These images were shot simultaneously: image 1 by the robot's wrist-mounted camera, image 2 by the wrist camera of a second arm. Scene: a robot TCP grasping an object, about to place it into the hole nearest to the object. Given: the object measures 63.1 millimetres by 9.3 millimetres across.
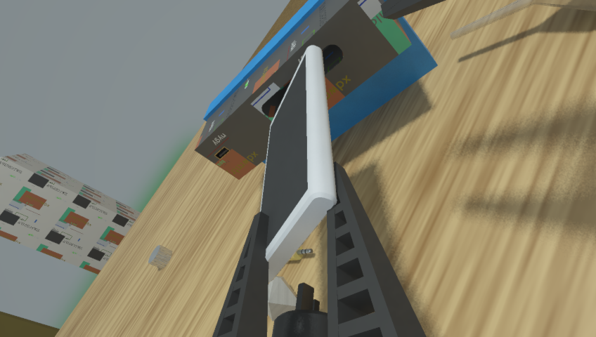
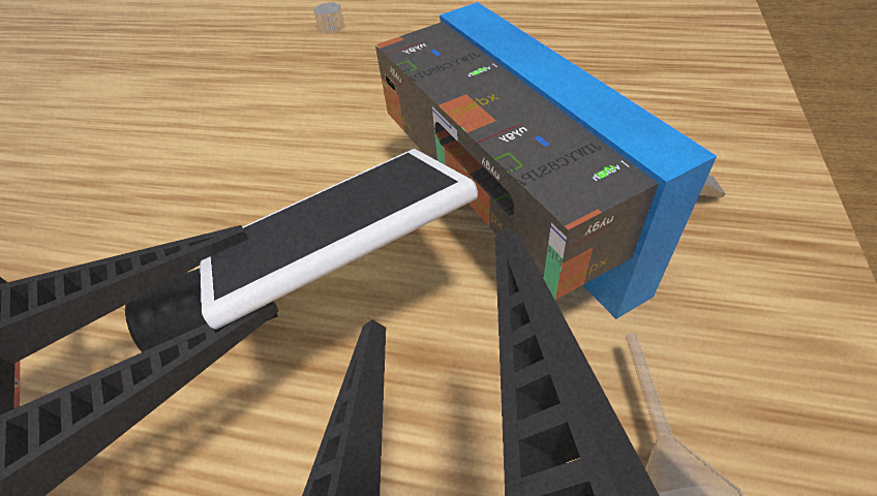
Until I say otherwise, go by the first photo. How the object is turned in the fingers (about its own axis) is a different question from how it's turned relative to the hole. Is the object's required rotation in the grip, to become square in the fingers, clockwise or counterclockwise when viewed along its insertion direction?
Clockwise
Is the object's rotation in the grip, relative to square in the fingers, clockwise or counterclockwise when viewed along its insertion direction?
Counterclockwise
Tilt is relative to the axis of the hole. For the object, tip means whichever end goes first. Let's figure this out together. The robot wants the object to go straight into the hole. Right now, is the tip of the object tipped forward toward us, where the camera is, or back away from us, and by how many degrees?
Forward toward us, 2 degrees.
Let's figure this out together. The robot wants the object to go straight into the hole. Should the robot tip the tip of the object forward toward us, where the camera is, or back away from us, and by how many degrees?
Back away from us, 2 degrees.
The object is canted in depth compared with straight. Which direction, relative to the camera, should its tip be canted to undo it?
Away from the camera
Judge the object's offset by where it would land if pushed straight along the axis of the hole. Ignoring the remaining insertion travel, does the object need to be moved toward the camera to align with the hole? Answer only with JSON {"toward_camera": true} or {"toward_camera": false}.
{"toward_camera": false}
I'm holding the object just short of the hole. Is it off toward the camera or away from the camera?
It's off toward the camera.
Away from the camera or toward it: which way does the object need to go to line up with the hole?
away
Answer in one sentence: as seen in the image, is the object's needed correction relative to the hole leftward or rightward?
Its needed correction is rightward.
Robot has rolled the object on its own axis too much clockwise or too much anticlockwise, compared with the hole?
anticlockwise
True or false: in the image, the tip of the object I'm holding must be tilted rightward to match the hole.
True
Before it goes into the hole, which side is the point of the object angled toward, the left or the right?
It's angled toward the left.
